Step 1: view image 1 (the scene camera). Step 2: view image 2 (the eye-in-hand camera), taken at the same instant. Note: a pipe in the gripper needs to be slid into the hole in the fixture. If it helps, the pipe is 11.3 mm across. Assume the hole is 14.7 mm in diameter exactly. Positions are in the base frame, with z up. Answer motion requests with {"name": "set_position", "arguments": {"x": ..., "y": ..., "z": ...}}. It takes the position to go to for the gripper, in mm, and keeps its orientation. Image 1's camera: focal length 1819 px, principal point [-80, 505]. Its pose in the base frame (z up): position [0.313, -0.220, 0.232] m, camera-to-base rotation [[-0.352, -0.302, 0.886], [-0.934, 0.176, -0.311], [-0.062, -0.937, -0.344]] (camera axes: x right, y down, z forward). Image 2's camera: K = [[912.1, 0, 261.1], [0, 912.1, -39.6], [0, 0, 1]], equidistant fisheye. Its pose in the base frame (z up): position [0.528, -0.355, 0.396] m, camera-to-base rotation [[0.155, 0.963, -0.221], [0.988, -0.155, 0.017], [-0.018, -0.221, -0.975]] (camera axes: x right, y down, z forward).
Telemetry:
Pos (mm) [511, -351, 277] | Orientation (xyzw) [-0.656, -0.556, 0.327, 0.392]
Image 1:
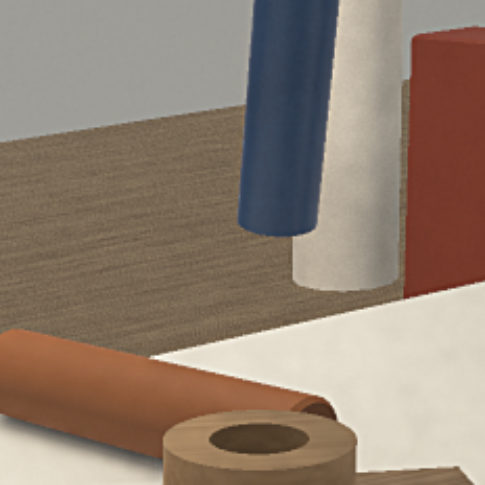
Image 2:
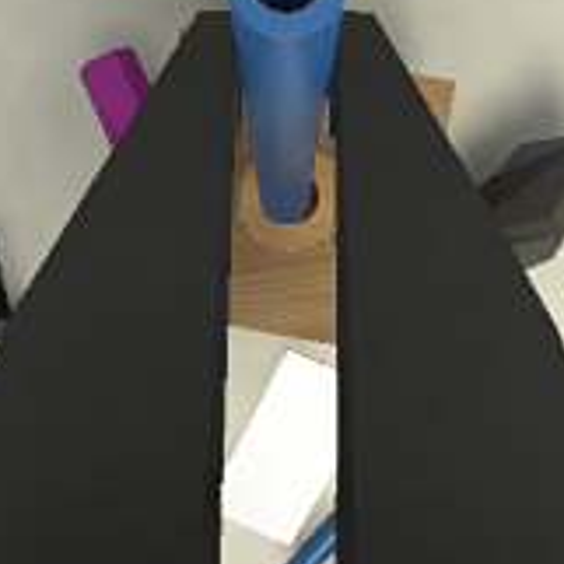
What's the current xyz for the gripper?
[511, -351, 277]

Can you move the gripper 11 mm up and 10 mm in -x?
{"name": "set_position", "arguments": {"x": 501, "y": -351, "z": 288}}

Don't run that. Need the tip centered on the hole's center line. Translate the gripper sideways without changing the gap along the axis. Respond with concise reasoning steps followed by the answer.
Now at [511, -351, 277]
Move by [1, 3, 0]
x: 511 + 1 = 512
y: -351 + 3 = -348
z: 277 + 0 = 277
Answer: {"name": "set_position", "arguments": {"x": 512, "y": -348, "z": 277}}
